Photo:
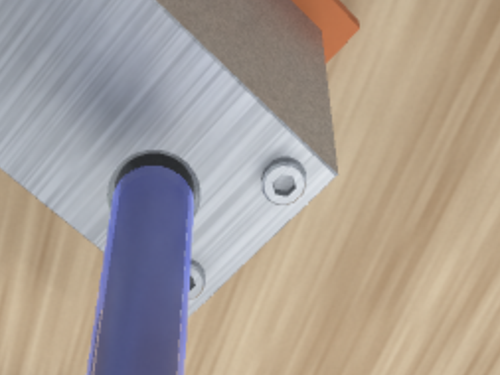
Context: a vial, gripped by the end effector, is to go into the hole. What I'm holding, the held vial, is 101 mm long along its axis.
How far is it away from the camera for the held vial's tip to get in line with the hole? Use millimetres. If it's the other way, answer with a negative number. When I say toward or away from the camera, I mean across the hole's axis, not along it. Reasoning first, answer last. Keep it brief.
Tip at (153, 202), hole at (153, 195)
Gap along the axis ≈ 12.1 mm
Pushed straight in, it lands at (157, 160)
Its miss has a component of 35.6 px nearer to the camera
Scale that way ≈ 6.69 px/mm
Offset = 35.6 / 6.69 = 5.3 mm
=> 5.3
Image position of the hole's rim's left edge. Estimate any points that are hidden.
(113, 192)
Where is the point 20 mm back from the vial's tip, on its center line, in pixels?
(145, 280)
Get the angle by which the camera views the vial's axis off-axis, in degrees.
28
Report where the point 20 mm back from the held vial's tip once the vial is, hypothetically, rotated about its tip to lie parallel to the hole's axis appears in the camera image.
(146, 279)
